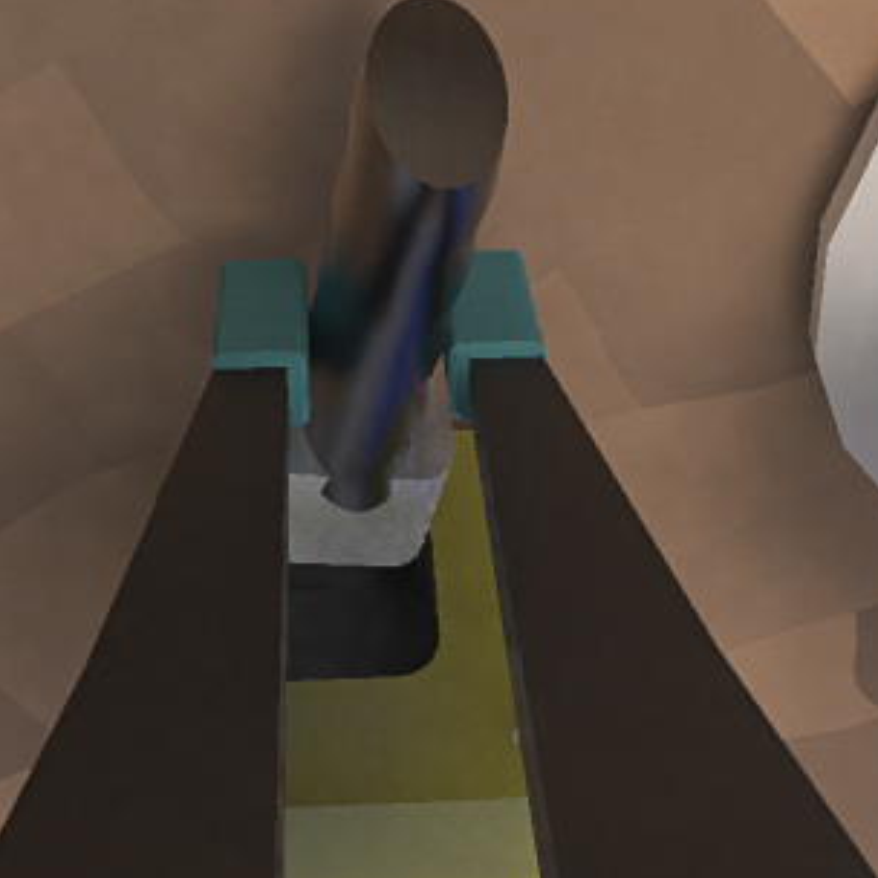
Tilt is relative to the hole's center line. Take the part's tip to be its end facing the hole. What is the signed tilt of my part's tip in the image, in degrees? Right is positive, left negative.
-8.8°

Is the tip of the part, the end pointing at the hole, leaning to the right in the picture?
No

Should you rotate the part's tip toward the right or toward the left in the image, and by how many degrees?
Toward the right, 8.8°

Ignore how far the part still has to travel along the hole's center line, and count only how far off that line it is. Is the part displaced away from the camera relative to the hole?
Yes

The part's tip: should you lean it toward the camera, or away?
toward
